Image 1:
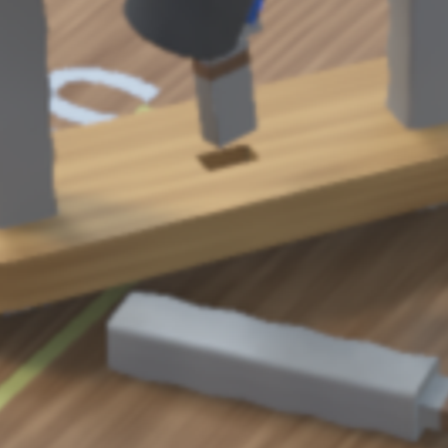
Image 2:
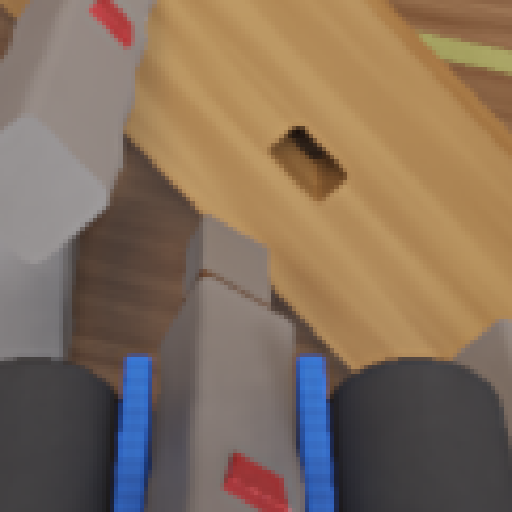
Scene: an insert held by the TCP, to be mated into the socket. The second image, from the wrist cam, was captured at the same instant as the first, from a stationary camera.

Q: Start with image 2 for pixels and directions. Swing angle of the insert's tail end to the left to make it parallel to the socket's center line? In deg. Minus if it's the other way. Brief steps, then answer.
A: Tip at (227, 246)
30 mm back along its center line: (224, 460)
If it were straight, that would be at (216, 499)
The difference has a component of 8.4 px to the right
At about 13.85 px/mm, that's 8.4 / 13.85 = 0.6 mm
Its tail end leans asin(0.6 / 30) = 1° that way, so its tip points to the left
So: 1
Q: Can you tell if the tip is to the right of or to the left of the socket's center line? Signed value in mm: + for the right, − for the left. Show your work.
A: Tip at (227, 246), socket at (308, 163)
Gap along the axis ≈ 9.1 mm
Pushed straight in, it lands at (230, 192)
Its miss has a component of 78.2 px to the left
Scale that way ≈ 9.73 px/mm
Offset = 78.2 / 9.73 = 8.0 mm
So: -8.0
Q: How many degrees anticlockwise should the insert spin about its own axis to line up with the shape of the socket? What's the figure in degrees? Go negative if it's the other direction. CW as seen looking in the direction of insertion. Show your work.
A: Across its tip, its midline runs from (195, 228) to (259, 264)
Matched to the socket, that would run from (203, 219) to (252, 273)
So it's rolled about 18° anticlockwise
So: -18
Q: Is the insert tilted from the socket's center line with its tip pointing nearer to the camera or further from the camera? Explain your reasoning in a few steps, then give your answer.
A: Tip at (227, 246)
30 mm back along its center line: (224, 460)
If it were straight, that would be at (216, 499)
The difference has a component of 36.7 px nearer to the camera
At about 12.84 px/mm, that's 36.7 / 12.84 = 2.9 mm
Its tail end leans asin(2.9 / 30) = 6° that way, so its tip points further from the camera
So: Further
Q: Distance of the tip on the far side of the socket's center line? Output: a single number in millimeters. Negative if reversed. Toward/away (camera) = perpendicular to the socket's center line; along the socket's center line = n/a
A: 3.1
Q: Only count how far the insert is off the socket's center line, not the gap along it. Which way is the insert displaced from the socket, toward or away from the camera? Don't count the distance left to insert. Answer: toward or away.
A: away
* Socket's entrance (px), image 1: (227, 157)
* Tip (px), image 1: (230, 134)
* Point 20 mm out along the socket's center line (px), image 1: (225, 32)
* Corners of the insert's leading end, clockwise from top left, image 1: (200, 140), (240, 120), (259, 128), (219, 149)
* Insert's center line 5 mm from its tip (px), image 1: (226, 102)
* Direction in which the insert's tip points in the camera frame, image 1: [-0.01, 0.85, 0.53]
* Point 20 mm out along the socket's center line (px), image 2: (316, 288)
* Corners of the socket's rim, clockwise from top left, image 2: (265, 150), (299, 122), (351, 177), (317, 205)
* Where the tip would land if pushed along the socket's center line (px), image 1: (231, 191)
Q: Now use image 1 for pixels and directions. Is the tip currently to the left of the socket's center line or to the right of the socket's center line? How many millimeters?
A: Right, 0.4 mm
